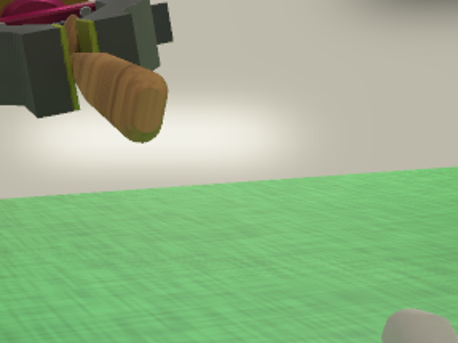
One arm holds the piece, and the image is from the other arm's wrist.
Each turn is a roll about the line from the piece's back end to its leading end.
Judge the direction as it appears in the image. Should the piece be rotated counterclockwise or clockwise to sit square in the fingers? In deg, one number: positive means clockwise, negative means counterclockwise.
-21
